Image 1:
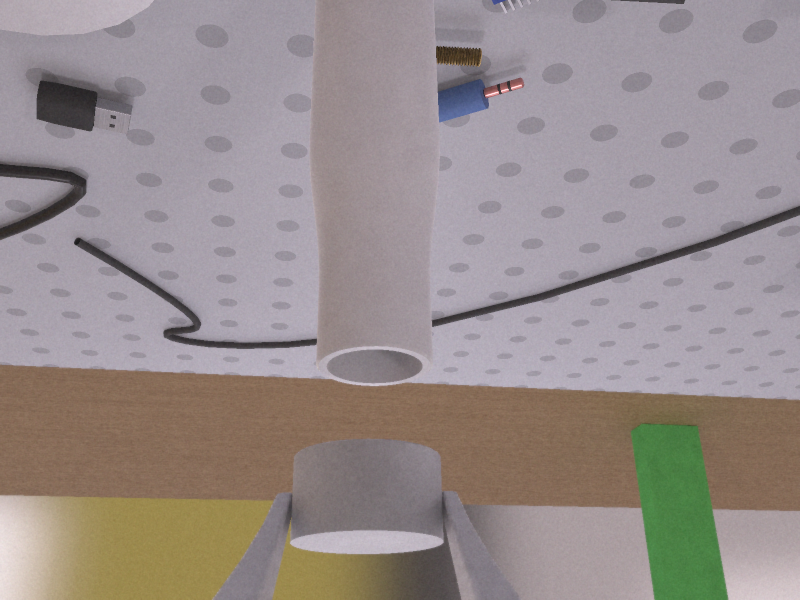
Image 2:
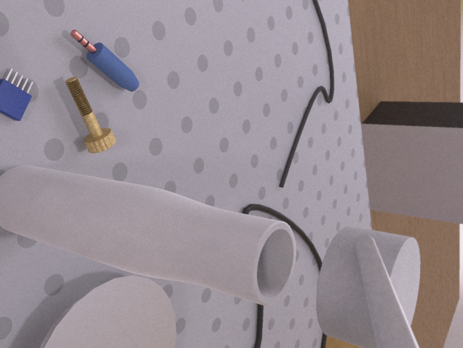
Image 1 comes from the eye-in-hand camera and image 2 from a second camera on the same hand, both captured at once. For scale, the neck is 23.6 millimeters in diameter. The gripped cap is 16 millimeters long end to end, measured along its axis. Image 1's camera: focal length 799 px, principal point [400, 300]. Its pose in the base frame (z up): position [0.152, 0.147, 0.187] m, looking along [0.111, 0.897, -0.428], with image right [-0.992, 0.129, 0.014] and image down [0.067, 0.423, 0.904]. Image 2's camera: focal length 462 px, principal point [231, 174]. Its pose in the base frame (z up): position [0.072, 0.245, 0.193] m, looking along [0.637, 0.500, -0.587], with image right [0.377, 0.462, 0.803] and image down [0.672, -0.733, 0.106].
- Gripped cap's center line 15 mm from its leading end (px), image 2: [399, 295]
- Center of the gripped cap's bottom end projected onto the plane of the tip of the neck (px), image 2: [279, 264]
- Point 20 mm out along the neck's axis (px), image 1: [374, 465]
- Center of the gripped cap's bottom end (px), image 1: [367, 458]
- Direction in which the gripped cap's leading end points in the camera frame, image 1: [-0.01, -0.90, 0.43]
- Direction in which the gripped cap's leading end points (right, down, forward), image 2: [-0.80, -0.11, 0.59]
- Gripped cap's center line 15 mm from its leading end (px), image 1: [367, 538]
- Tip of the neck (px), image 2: [276, 263]
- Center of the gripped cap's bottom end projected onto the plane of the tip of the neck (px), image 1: [367, 368]
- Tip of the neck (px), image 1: [374, 367]

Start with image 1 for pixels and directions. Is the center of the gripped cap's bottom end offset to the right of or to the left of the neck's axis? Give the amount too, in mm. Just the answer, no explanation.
Left, 1.4 mm

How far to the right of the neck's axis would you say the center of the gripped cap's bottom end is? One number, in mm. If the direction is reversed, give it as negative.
-1.4
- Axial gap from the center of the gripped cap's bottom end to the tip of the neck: 18.3 mm
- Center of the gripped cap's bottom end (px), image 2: [340, 280]
